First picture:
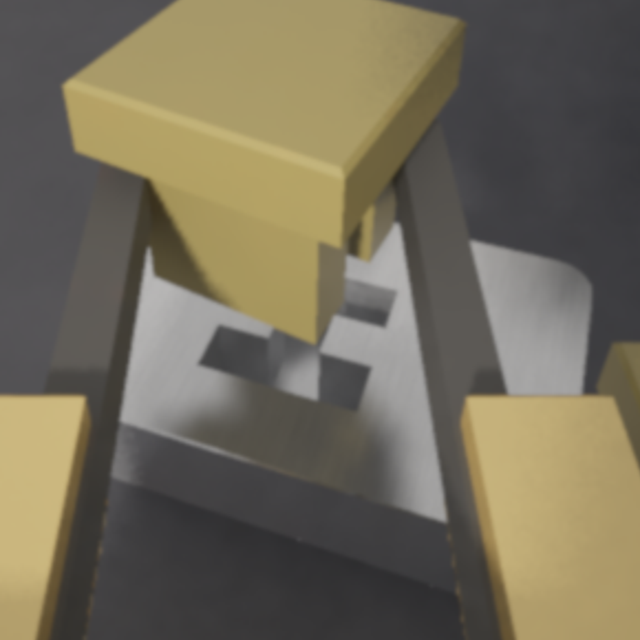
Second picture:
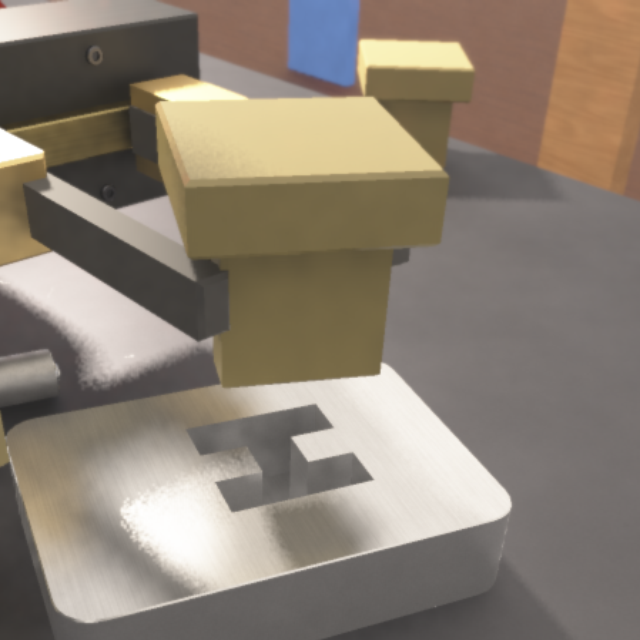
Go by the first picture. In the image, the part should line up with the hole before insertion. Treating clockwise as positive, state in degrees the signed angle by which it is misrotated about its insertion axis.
+10°
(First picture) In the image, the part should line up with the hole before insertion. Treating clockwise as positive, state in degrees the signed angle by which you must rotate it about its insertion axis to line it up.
-10°
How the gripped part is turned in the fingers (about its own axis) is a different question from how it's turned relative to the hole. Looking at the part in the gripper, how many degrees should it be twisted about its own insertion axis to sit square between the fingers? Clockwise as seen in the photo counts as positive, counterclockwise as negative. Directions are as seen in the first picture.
-29°
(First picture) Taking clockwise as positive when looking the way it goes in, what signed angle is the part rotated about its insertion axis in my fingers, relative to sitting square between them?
29°
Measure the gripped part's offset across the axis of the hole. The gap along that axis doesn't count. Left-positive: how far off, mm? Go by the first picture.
5 mm
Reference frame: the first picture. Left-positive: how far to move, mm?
-5 mm
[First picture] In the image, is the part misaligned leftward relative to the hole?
Yes
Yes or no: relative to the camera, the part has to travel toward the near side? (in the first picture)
No
